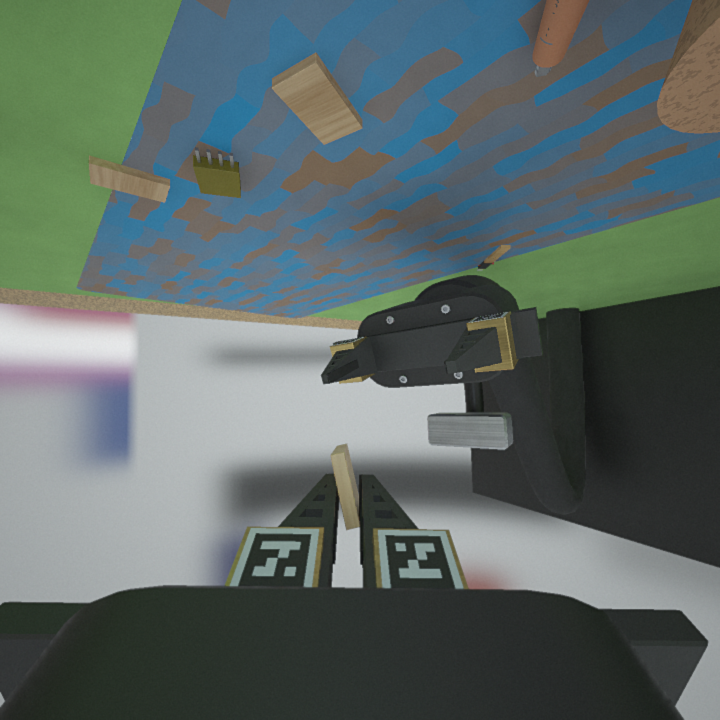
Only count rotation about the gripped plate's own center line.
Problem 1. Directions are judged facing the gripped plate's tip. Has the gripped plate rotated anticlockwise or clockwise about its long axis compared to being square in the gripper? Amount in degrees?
14° clockwise
